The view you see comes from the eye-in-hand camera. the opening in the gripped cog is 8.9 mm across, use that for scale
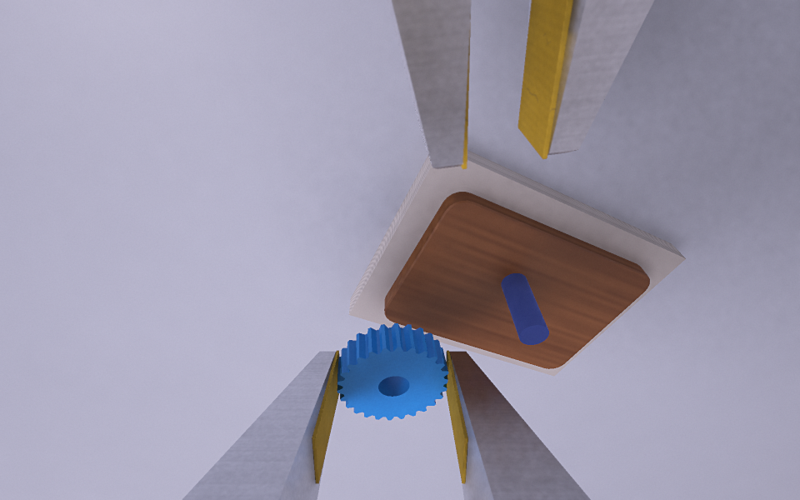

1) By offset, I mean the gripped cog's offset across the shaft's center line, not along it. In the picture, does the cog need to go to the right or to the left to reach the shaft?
It needs to go to the right.
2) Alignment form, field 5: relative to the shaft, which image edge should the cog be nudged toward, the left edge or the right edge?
Right edge
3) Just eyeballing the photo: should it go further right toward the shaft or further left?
It should go further right.
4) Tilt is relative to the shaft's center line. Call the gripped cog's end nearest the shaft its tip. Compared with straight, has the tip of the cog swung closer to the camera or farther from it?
farther
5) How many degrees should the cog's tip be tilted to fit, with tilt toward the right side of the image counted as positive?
4°
